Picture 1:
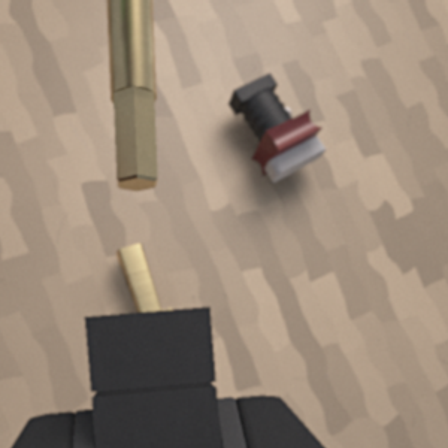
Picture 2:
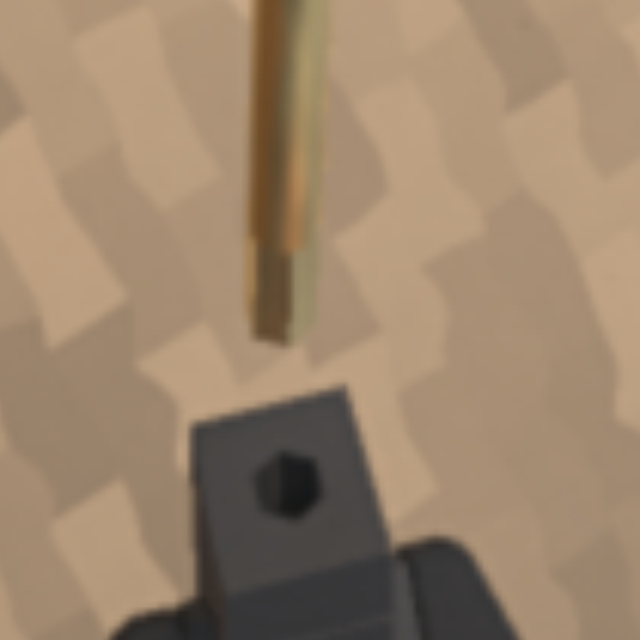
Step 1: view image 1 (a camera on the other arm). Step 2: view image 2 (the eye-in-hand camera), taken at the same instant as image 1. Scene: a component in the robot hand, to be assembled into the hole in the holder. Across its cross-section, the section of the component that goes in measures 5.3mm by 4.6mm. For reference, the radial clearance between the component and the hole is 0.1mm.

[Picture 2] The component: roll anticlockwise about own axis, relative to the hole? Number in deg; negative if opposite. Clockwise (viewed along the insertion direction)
+2
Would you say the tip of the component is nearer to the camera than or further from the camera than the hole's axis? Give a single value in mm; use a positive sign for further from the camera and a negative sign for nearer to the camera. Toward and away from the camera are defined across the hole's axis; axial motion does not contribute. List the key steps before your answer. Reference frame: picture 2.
Picture 2: tip at (279, 318), hole at (288, 485)
Picture 1: tip at (137, 185), hole at (147, 315)
Let g be the gap along the axis, d the offset away from picture 2's camera, and s the offset to the right in picture 2
s ≈ -0.5 mm
In picture 2 it looks 10.2 mm out along the axis: 0.54 g + 0.84 d = 10.2
In picture 1 it looks 15.1 mm out along the axis: 1.0 g - 0.06 d + 0.01 s = 15.1
Solving: g = 15.2 mm, d = 2.3 mm
Final answer: +2.3
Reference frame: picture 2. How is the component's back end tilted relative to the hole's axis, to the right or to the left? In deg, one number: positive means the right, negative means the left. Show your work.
Tip at (279, 318)
20 mm back along its center line: (287, 114)
If it were straight, that would be at (276, 120)
The difference has a component of 11.3 px to the right
At about 14.95 px/mm, that's 11.3 / 14.95 = 0.8 mm
Its back end leans asin(0.8 / 20) = 2° that way, so its tip points to the left
Final answer: +2
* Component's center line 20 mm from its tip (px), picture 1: (130, 11)
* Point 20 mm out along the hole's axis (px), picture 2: (286, 303)
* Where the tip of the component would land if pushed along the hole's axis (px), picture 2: (281, 454)
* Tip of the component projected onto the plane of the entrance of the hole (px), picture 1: (148, 316)
